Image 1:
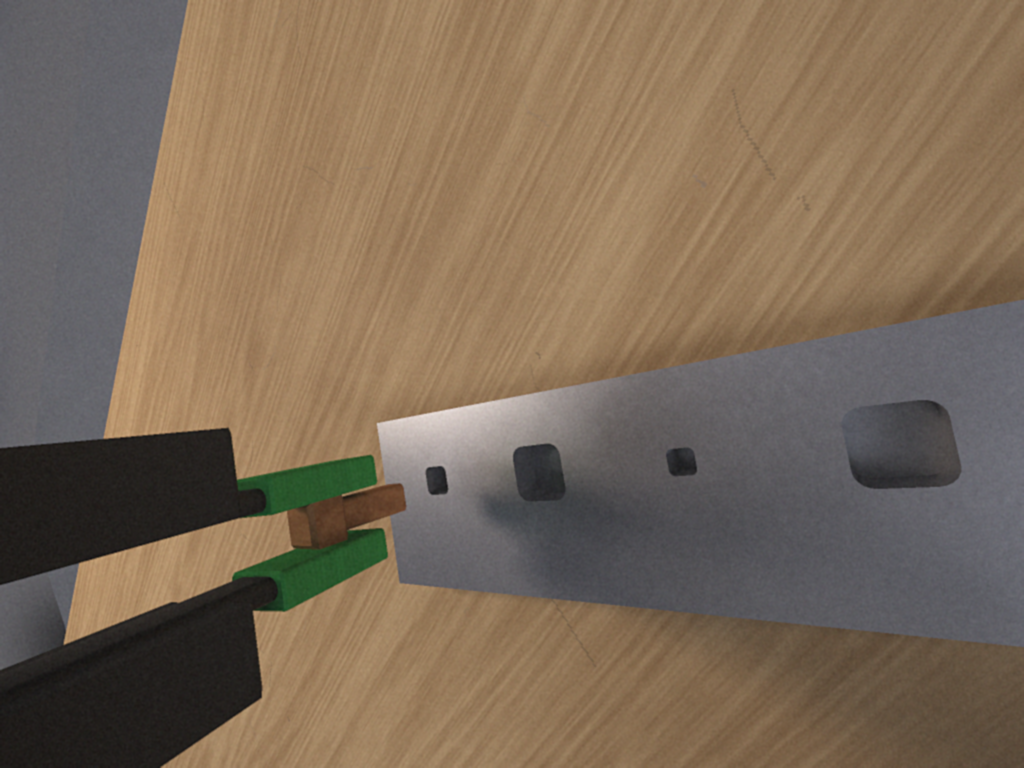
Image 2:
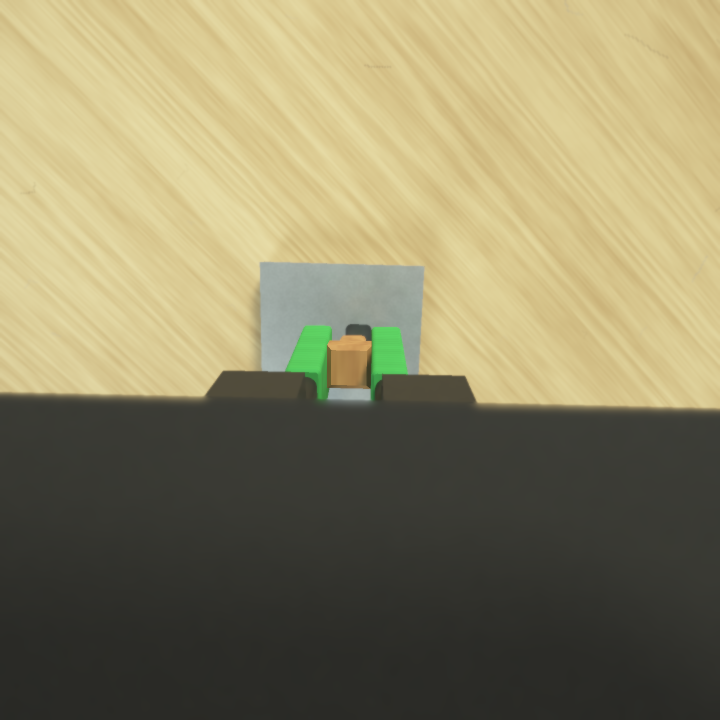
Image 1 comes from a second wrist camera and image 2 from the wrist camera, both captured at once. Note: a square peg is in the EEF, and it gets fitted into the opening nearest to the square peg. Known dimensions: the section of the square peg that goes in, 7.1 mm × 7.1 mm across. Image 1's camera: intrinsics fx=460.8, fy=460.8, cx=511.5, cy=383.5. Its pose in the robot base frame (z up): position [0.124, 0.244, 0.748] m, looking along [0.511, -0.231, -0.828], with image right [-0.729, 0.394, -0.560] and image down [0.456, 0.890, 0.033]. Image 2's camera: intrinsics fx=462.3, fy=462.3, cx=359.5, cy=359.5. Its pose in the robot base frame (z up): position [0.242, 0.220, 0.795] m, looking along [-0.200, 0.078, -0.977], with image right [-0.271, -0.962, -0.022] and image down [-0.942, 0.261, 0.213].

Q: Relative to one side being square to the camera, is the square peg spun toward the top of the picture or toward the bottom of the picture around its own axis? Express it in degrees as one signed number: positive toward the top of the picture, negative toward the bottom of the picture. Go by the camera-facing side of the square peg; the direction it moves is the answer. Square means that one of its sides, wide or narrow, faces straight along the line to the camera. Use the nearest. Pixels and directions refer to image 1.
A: -9

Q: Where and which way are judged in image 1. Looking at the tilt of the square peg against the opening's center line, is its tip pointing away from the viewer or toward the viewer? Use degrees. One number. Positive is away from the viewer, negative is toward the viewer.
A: -1

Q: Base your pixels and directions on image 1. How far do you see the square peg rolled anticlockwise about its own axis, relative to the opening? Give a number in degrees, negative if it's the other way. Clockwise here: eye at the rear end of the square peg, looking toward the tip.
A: 1

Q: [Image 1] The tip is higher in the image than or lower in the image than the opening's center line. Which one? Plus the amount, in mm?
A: 1 mm lower

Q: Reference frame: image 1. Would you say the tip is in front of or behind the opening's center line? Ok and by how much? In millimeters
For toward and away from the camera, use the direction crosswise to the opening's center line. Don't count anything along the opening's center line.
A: 0 mm
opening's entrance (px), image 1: [436, 480]
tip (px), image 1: [396, 497]
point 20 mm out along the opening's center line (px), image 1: [381, 496]
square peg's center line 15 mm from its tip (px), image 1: [346, 512]
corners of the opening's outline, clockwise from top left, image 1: [424, 467], [444, 465], [449, 494], [428, 495]
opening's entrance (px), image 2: [358, 337]
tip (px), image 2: [353, 347]
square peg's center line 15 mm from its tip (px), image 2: [350, 358]
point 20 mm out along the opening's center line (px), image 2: [356, 349]
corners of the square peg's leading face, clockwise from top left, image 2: [340, 335], [366, 335], [365, 360], [340, 360]
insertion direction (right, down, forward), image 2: [0.02, -0.21, 0.98]
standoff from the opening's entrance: 16 mm
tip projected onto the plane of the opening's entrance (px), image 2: [354, 338]
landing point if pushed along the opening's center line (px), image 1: [438, 484]
